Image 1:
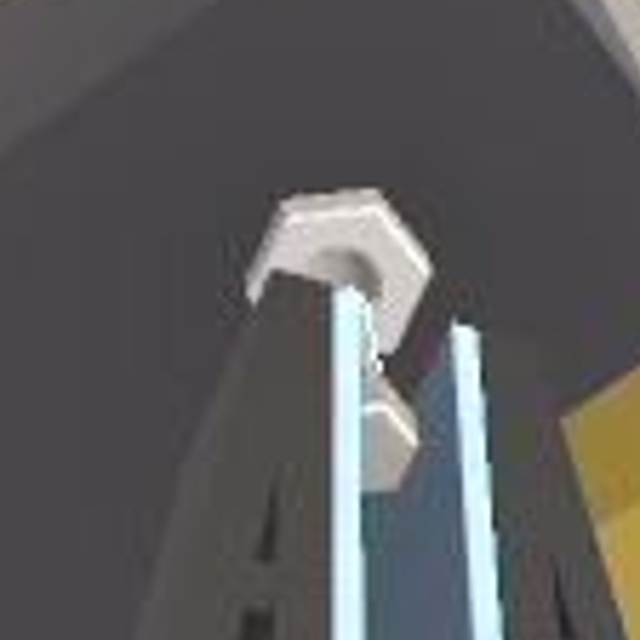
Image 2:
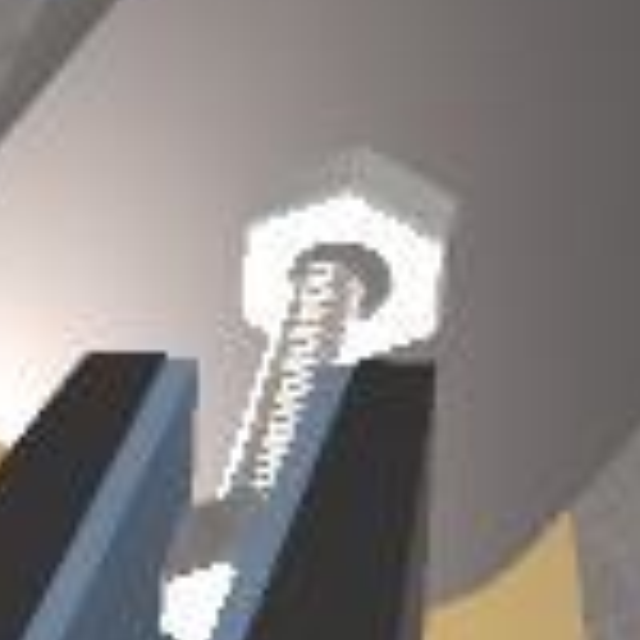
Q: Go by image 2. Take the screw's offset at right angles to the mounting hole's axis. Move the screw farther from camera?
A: Yes
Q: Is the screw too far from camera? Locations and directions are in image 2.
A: No
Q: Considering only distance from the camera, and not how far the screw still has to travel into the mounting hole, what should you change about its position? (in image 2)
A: Move it farther from the camera
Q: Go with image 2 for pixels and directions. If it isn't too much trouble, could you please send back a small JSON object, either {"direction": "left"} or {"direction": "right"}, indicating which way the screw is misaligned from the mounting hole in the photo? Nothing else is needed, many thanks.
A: {"direction": "left"}
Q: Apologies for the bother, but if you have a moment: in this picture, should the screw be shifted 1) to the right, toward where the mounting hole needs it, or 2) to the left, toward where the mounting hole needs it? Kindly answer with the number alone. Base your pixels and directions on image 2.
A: 1
